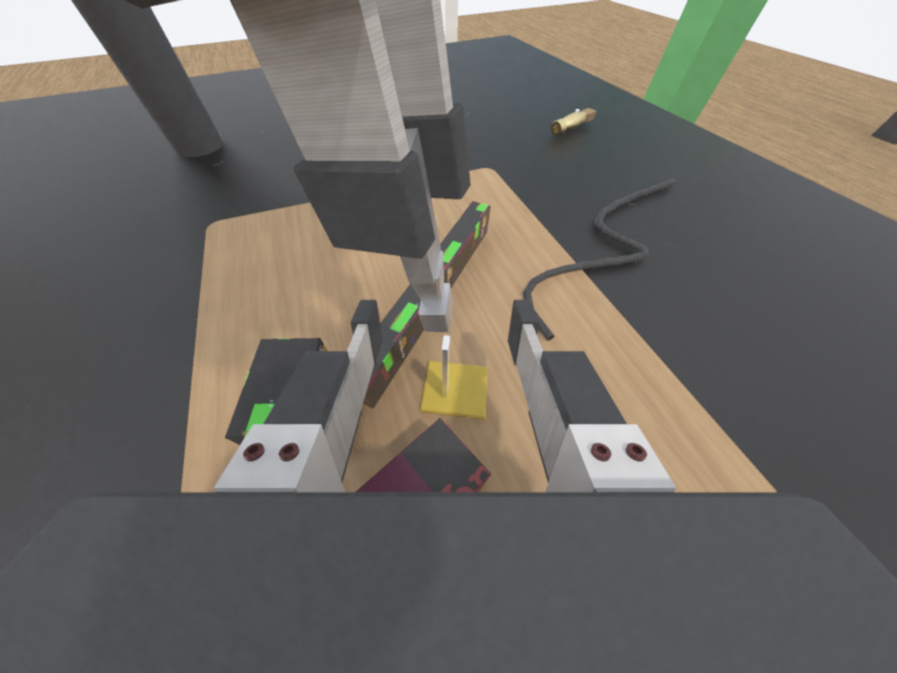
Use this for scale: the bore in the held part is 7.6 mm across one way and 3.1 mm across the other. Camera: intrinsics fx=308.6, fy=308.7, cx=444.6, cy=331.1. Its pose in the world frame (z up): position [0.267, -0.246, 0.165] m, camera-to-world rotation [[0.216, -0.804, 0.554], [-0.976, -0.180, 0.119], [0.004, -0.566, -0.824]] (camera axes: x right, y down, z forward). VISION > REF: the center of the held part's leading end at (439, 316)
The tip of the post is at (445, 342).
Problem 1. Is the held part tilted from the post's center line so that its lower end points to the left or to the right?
Right
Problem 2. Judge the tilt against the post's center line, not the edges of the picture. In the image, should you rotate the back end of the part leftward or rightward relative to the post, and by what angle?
Rightward, 8°
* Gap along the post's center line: 21 mm
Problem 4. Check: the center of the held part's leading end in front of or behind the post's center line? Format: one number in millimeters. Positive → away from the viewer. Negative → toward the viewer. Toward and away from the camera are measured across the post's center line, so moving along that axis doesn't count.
-3
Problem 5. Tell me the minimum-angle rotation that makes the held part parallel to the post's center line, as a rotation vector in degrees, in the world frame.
[8, 3, 0]
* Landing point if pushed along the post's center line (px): (439, 347)
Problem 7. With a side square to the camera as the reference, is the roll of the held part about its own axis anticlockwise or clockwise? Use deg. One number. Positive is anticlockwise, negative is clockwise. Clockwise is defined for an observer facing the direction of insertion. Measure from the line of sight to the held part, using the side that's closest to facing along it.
-19
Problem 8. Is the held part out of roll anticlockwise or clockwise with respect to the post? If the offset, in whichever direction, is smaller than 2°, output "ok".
ok
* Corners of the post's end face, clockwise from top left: (443, 335), (449, 336), (448, 349), (441, 349)
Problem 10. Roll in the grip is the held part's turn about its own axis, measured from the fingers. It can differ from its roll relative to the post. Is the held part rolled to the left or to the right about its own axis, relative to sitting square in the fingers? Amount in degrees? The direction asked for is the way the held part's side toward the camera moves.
Right, 15°
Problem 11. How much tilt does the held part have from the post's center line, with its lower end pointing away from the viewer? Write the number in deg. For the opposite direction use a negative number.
+1
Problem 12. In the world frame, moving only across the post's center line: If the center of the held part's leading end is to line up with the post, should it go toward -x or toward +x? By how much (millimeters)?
+x, 3 mm
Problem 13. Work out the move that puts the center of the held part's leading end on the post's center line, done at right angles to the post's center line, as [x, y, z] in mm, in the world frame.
[3.1, -1.9, 0.0]
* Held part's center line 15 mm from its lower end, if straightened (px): (438, 288)
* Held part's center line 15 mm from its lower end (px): (432, 289)
